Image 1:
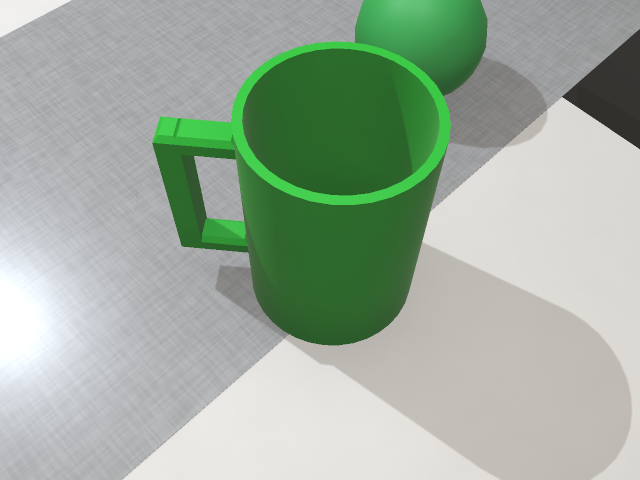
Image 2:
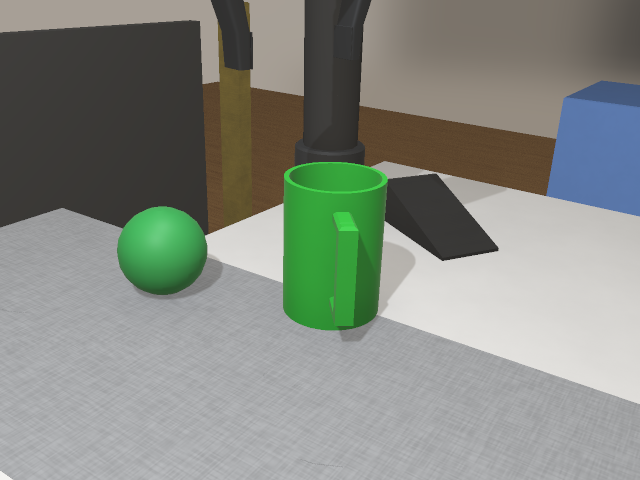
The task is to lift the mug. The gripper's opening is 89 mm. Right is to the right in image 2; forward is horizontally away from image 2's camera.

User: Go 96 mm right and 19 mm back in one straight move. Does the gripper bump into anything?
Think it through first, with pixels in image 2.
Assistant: Path of the gripper's tip: [296, 62] to [434, 71]
Height above the table: 165 mm to 165 mm
Nothing is in the way.
Answer: No
